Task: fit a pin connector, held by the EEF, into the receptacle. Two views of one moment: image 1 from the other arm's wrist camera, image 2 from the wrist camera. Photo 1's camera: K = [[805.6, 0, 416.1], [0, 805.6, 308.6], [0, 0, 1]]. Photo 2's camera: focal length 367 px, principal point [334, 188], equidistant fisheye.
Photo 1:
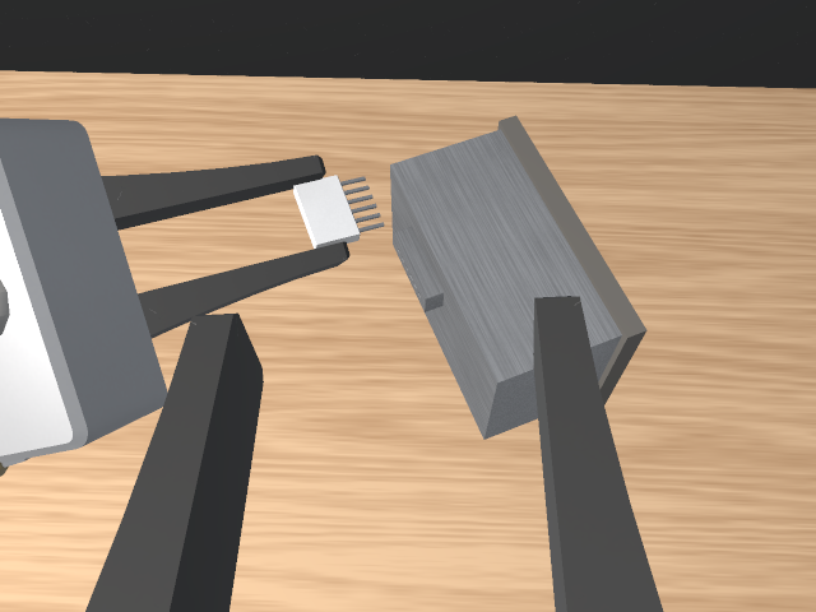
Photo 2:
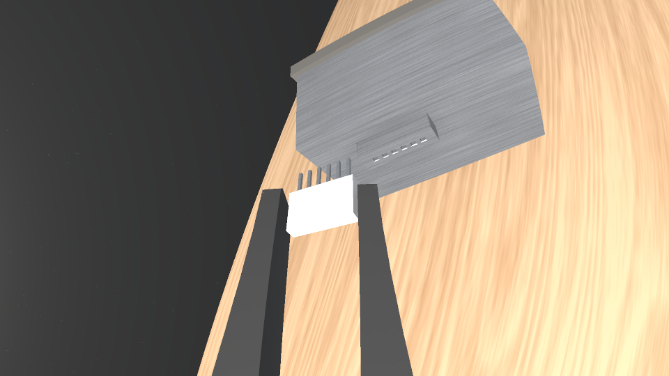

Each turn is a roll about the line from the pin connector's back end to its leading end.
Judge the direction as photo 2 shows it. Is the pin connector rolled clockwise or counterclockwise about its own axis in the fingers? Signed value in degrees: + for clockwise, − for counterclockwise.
-20

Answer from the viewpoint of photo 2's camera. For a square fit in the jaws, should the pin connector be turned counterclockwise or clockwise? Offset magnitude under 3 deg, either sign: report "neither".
clockwise

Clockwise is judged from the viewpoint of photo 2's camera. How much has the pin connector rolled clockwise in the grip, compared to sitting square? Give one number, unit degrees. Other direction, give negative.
-20
